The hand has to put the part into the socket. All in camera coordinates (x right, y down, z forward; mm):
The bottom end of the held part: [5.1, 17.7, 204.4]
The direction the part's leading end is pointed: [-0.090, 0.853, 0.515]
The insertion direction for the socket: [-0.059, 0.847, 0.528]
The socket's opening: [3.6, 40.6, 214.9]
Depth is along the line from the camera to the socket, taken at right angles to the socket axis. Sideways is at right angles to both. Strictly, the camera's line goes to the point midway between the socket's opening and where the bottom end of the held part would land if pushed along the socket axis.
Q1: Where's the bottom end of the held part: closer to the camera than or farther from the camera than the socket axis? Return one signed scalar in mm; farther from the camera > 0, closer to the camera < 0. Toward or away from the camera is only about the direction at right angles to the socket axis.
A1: 3.3

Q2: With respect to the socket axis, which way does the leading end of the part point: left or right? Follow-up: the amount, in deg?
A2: left, 2 degrees

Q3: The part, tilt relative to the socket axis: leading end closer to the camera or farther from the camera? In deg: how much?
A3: closer, 1 degree
